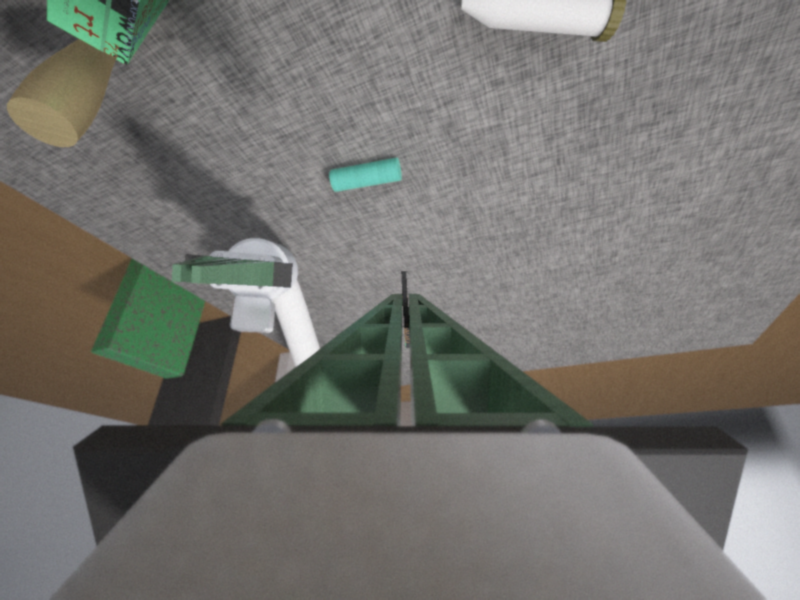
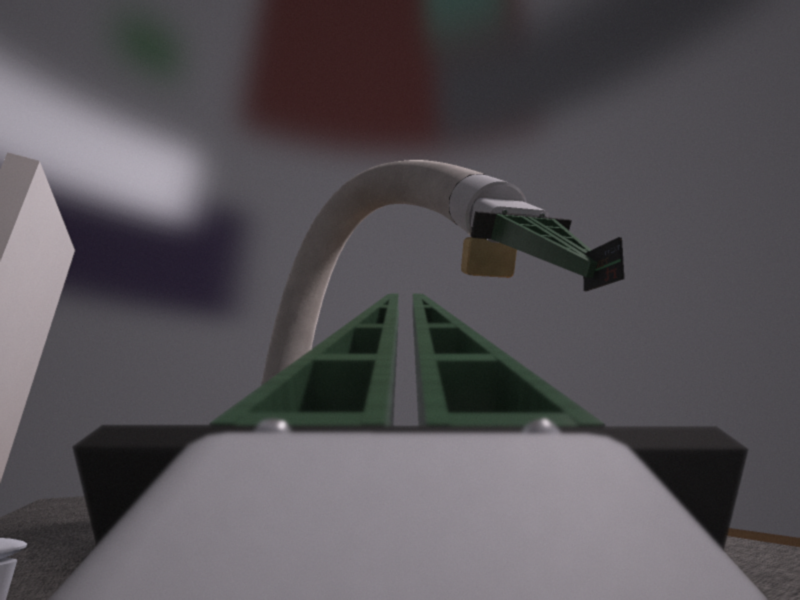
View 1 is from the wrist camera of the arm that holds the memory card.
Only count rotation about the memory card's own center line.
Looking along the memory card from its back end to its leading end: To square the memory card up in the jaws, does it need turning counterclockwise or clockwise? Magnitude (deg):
clockwise, 2.6 deg
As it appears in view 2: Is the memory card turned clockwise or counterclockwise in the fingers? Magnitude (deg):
clockwise, 2.6 deg
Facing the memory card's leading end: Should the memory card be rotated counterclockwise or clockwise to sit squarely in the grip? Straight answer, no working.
counterclockwise
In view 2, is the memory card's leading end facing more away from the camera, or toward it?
toward
